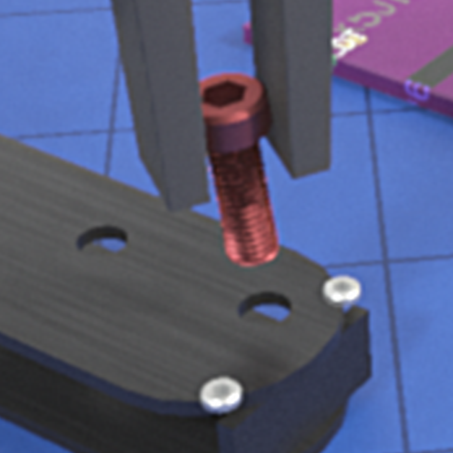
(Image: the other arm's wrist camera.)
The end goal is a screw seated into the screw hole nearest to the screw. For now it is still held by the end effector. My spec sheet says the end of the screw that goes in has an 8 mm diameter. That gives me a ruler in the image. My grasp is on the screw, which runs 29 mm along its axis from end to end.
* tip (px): [253, 250]
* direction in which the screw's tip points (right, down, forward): [0.04, 0.82, 0.57]
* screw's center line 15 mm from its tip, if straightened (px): [245, 167]
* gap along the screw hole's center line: 11.0 mm
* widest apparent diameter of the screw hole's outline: 54 px
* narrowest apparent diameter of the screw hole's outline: 33 px
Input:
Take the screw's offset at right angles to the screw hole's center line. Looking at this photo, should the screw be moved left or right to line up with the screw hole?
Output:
It should be moved right.
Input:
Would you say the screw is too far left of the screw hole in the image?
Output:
Yes
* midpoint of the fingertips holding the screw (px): [234, 162]
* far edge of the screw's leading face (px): [252, 234]
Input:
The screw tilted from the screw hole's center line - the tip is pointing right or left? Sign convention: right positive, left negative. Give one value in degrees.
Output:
4
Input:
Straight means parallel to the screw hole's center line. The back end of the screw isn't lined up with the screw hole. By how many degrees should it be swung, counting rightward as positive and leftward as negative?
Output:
+4°
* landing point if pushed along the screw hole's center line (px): [259, 308]
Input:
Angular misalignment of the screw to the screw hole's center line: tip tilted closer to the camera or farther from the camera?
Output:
farther
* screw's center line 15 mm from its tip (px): [238, 171]
